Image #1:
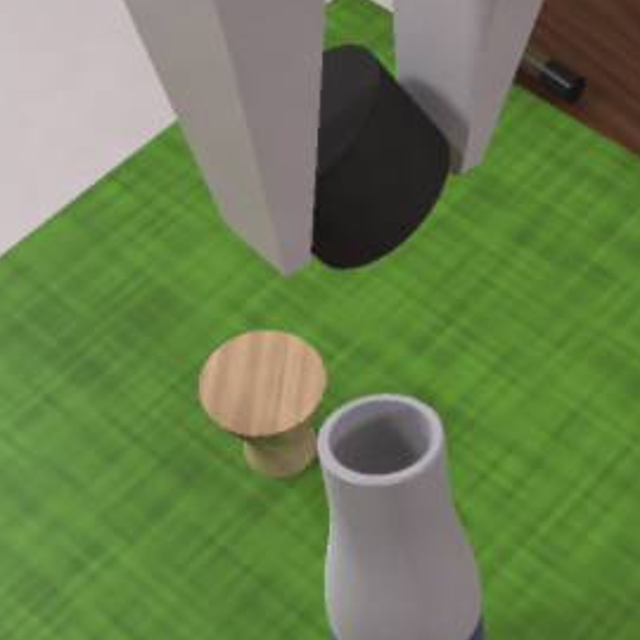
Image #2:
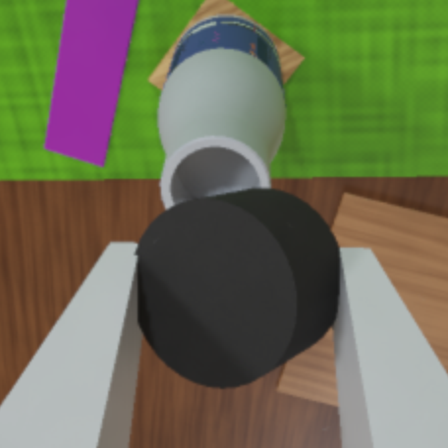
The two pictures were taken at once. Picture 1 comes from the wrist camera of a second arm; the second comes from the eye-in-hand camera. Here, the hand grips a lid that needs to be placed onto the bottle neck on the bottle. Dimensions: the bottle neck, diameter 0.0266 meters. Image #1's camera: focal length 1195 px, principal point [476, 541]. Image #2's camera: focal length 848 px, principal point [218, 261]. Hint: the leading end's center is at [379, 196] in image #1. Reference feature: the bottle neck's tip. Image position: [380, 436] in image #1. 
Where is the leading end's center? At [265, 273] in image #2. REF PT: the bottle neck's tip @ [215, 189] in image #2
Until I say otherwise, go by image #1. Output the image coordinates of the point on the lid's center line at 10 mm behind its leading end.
[344, 160]
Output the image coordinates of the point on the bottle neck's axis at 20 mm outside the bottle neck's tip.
[370, 364]
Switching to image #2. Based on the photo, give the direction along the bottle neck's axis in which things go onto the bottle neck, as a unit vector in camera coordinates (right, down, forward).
[0.03, -0.47, 0.88]
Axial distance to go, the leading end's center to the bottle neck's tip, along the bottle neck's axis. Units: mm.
50.3 mm
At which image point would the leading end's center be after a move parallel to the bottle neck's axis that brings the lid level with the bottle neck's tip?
[261, 169]
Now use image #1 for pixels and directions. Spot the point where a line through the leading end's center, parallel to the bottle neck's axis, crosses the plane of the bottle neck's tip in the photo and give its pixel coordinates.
[403, 397]
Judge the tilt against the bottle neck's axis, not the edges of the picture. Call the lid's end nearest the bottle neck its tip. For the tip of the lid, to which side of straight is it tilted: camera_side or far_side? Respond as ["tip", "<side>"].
["tip", "far_side"]
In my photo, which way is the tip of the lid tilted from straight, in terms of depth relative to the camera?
Away from the camera
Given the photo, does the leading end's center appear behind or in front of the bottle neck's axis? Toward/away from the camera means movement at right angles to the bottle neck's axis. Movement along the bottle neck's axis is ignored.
Behind
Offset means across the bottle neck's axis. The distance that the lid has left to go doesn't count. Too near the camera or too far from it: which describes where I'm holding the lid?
Too far from it.
